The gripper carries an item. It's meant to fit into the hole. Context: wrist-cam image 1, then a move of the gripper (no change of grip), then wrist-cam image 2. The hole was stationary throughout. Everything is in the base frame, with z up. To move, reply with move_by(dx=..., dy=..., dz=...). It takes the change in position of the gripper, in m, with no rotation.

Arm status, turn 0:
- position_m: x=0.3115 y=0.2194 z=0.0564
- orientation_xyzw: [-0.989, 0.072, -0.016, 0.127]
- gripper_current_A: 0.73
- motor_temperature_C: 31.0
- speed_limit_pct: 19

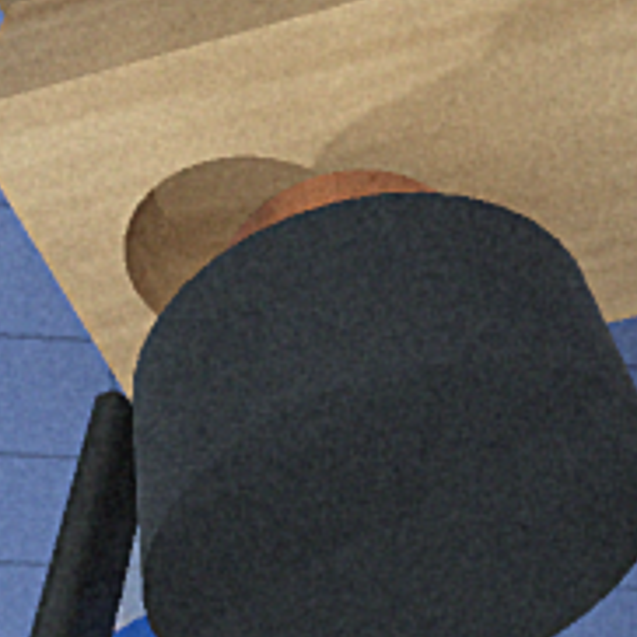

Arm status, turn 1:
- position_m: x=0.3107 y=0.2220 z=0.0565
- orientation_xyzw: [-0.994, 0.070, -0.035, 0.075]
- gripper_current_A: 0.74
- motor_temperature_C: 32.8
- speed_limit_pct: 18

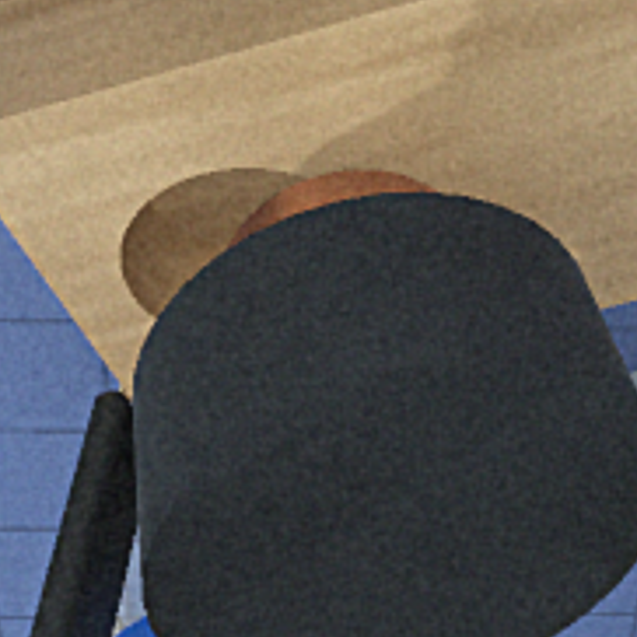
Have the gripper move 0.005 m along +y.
move_by(dx=0.0000, dy=0.0050, dz=0.0000)
